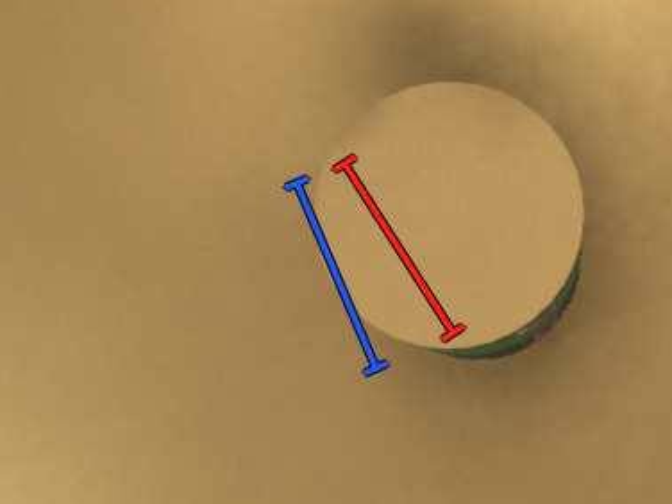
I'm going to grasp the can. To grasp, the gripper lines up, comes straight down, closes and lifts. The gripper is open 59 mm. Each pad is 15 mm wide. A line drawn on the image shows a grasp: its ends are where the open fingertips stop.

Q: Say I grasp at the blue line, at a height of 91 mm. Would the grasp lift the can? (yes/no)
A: no
